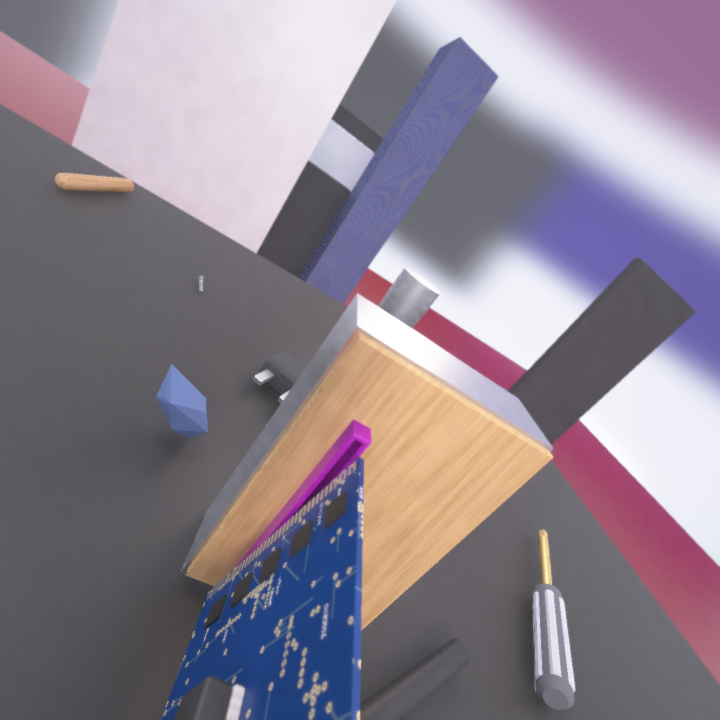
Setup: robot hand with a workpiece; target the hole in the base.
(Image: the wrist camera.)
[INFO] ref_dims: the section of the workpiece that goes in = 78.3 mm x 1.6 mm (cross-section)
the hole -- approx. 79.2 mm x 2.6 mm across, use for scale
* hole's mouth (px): [288, 528]
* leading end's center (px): [277, 532]
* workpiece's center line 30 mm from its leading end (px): [251, 638]
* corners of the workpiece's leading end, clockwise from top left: [211, 589], [355, 459], [359, 462], [215, 591]
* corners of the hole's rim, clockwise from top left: [353, 443], [361, 447], [236, 596], [229, 593]
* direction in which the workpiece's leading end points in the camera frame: [0.02, -0.45, 0.89]
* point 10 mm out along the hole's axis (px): [283, 556]
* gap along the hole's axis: 3.2 mm
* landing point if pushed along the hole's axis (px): [279, 524]
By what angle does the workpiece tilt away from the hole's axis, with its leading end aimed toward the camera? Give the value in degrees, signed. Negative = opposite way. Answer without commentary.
1.1
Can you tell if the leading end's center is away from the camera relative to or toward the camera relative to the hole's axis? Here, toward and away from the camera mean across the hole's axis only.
toward
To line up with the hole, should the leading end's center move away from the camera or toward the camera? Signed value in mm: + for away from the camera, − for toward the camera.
1.1
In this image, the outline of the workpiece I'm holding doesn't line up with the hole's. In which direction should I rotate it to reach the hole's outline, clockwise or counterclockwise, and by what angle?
Counterclockwise, 6.8°.
